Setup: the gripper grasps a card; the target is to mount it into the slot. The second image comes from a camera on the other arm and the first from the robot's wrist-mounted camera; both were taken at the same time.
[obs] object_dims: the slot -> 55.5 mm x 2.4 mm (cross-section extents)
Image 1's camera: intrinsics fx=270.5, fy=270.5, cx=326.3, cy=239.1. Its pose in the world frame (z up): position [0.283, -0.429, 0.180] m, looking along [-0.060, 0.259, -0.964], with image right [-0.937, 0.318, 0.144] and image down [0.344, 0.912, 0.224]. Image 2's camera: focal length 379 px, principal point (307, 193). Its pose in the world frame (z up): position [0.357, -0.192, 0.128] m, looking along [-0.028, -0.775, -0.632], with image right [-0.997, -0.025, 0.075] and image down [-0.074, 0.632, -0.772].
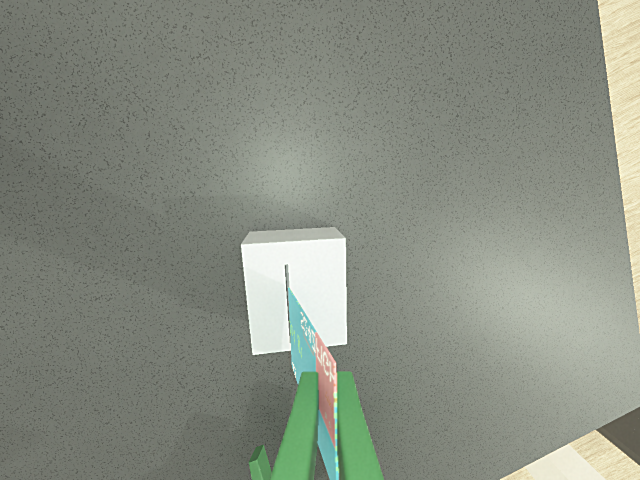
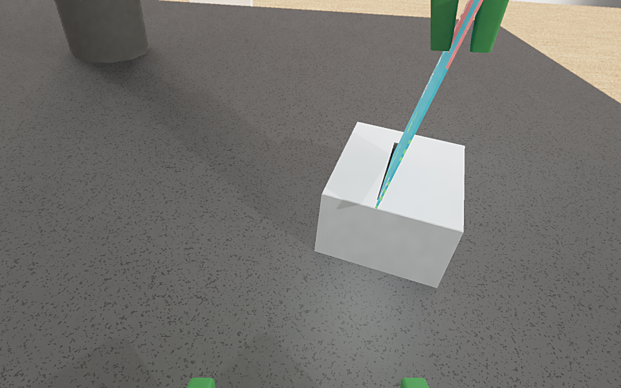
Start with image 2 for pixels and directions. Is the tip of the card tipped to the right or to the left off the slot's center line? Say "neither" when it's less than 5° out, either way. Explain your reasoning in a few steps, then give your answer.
Tip at (385, 178)
50 mm back along its center line: (433, 82)
If it were straight, that would be at (411, 79)
The difference has a component of 22.4 px to the right
At about 2.54 px/mm, that's 22.4 / 2.54 = 8.8 mm
Its tail end leans asin(8.8 / 50) = 10° that way, so its tip points to the left
Final answer: left
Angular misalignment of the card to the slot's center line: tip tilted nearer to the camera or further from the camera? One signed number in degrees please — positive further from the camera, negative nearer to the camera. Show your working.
If it were straight, the card would be seen about 55° from end-on
It's seen about 60° from end-on
Its tail end leans 60 - 55 = 5° further from the camera, so its tip points nearer to the camera
Final answer: -5
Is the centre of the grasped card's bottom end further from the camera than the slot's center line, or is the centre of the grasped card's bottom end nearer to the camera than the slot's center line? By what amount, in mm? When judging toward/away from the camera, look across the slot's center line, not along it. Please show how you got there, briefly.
Image 2: tip at (385, 178), slot at (388, 168)
Image 1: tip at (290, 327), slot at (288, 304)
Let g be the gap along the axis, d the offset away from image 2's camera, and s the offset to the right in image 2
s ≈ -0.1 mm
In image 2 it looks -5.0 mm out along the axis: 0.83 g + 0.55 d = -5.0
In image 1 it looks 14.2 mm out along the axis: 0.44 g - 0.89 d - 0.05 s = 14.2
Solving: g = 3.4 mm, d = -14.3 mm
Final answer: 14.3 mm nearer
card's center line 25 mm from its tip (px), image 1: (298, 346)
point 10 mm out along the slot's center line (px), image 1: (289, 312)
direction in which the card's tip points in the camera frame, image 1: [-0.31, -0.13, 0.94]
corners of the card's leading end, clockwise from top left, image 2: (392, 155), (394, 155), (377, 207), (375, 206)
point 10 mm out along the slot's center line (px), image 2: (392, 152)
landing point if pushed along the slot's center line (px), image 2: (384, 183)
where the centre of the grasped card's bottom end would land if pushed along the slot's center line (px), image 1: (290, 324)
